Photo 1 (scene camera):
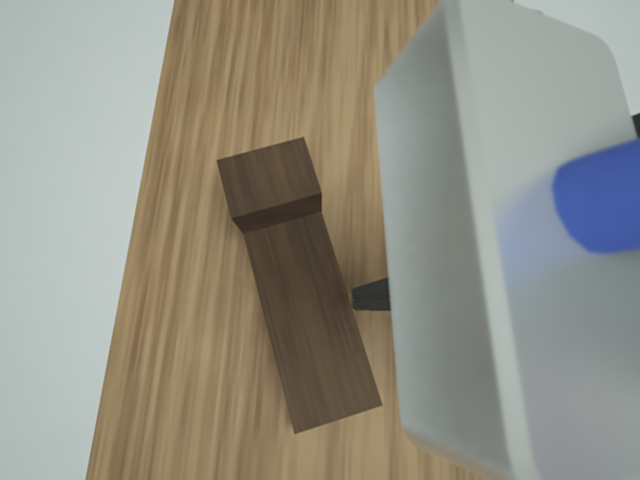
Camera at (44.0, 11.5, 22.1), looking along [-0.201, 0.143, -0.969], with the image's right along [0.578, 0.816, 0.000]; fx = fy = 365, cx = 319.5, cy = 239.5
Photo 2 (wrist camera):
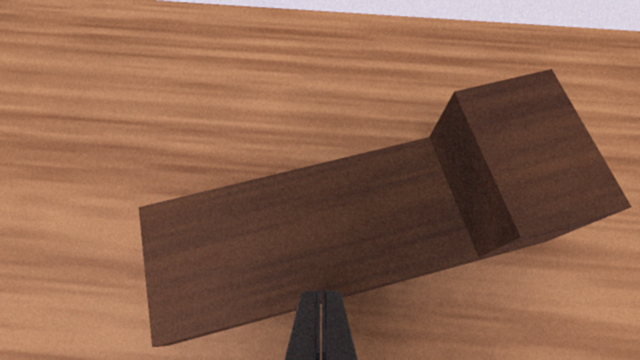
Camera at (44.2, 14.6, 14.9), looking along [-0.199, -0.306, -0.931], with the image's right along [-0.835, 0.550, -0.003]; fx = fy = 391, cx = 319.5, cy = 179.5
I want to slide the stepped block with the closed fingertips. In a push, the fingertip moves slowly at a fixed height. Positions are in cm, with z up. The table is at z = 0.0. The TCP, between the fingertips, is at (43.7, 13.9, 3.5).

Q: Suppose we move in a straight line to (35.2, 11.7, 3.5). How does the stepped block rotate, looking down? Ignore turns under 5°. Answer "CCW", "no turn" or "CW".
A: no turn
